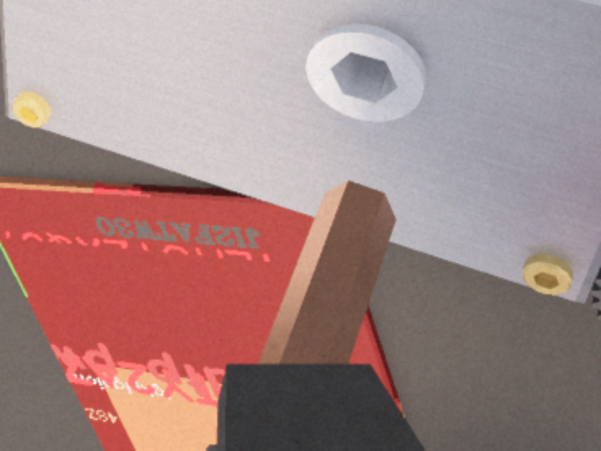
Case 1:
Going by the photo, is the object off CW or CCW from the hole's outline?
It's off 3.4° CW.

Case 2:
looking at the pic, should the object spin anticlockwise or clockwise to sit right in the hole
anticlockwise

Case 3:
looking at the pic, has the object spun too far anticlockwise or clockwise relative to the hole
clockwise

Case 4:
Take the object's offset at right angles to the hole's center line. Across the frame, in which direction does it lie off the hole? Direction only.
right

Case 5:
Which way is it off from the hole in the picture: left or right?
Right

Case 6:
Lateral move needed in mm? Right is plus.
-4.6 mm

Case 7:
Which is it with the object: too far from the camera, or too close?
Too close to the camera, 3.1 mm.

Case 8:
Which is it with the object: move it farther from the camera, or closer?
Move it farther from the camera, 3.1 mm.
